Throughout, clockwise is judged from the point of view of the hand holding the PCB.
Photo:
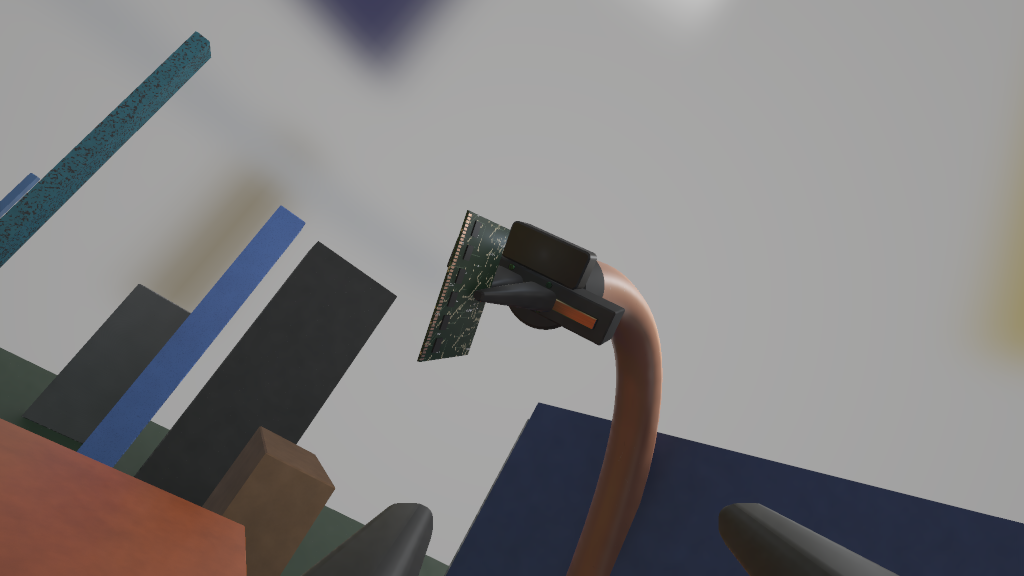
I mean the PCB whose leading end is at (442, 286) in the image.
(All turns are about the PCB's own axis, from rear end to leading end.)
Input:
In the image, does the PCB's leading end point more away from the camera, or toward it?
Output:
toward

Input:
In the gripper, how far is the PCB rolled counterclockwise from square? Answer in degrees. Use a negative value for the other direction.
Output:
-6.2
